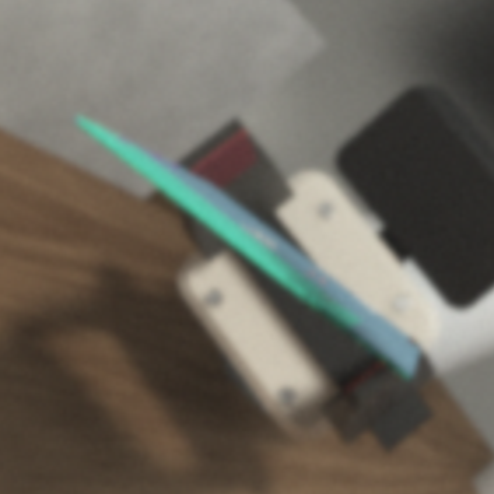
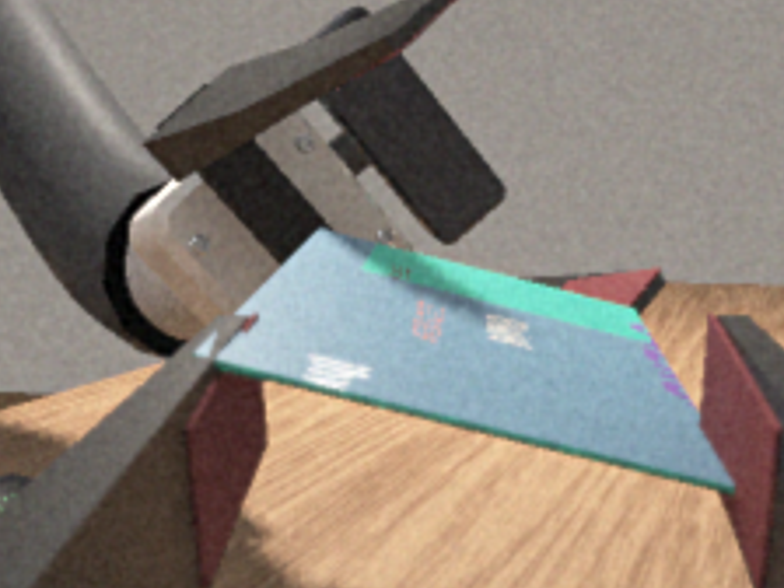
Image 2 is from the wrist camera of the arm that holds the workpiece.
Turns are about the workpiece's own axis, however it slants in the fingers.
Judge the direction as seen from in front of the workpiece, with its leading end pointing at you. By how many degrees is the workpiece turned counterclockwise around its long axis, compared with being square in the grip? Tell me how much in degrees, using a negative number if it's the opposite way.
14
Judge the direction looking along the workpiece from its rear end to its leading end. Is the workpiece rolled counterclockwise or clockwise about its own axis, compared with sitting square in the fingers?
Clockwise
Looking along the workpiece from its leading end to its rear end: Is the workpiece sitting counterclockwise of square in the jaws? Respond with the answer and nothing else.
Yes
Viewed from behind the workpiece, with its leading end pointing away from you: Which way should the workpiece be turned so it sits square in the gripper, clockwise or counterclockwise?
Counterclockwise
